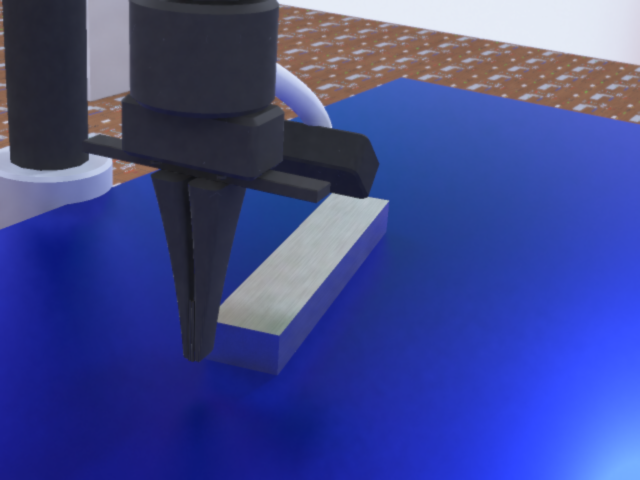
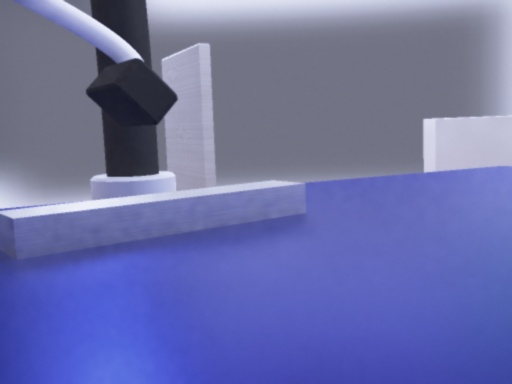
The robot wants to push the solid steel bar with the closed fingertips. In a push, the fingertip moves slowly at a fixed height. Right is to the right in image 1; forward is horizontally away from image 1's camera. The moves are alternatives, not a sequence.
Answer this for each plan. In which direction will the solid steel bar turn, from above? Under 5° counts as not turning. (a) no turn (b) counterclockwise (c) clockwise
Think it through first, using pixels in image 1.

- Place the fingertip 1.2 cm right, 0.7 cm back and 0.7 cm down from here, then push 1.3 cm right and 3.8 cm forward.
Center of mass: (310, 268)
Path: (221, 376) to (251, 341)
The line of the push goes through the center of mass.
That leaves almost no lever to turn it.
Answer: a

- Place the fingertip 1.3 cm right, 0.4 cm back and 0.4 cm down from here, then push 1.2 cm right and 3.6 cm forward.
Center of mass: (310, 268)
Path: (223, 367) to (252, 333)
The line of the push goes through the center of mass.
That leaves almost no lever to turn it.
Answer: a

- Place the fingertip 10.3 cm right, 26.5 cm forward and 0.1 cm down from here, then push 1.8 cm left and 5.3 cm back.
Center of mass: (310, 268)
Path: (378, 186) to (357, 211)
The line of the push goes through the center of mass.
That leaves almost no lever to turn it.
Answer: a
